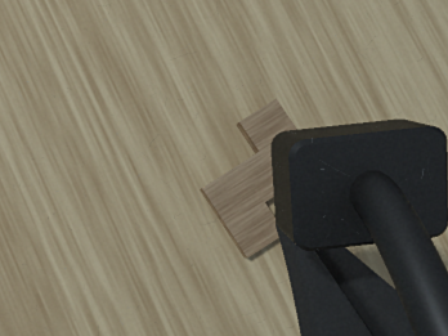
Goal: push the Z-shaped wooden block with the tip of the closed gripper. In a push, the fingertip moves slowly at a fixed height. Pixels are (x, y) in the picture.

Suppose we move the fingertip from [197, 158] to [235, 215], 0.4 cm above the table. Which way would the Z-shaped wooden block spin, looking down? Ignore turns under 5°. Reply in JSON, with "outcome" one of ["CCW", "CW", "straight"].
{"outcome": "CCW"}
